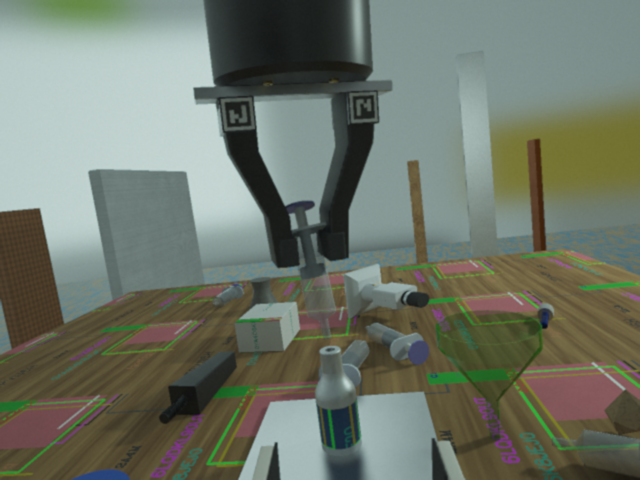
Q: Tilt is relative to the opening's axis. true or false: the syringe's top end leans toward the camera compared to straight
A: false
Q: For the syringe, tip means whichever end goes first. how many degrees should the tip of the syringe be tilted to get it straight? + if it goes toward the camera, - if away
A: -18°
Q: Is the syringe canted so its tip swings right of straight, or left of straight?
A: Right
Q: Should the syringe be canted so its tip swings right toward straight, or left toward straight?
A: Left
